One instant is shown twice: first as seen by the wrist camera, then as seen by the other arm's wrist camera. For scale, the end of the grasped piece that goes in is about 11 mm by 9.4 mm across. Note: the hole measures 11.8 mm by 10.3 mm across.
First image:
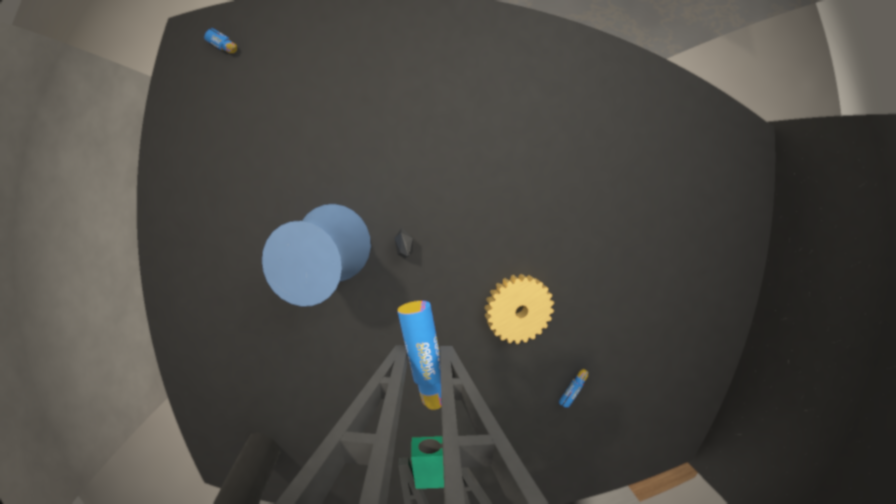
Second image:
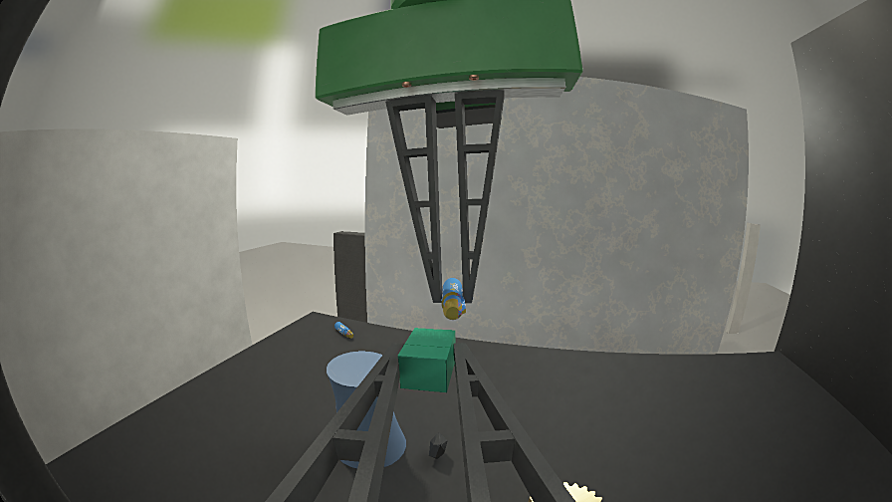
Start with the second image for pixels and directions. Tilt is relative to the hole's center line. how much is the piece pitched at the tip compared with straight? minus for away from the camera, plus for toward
+3°
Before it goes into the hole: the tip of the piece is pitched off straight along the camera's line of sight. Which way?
Toward the lens
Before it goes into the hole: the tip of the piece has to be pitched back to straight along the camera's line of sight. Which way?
Away from the lens
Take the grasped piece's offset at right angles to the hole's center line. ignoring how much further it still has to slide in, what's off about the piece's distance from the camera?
it's too close
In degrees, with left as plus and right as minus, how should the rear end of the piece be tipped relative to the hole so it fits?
-7°
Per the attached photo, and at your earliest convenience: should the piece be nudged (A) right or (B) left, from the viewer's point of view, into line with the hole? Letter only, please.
B
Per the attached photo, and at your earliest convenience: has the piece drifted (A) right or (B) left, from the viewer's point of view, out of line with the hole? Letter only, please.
A
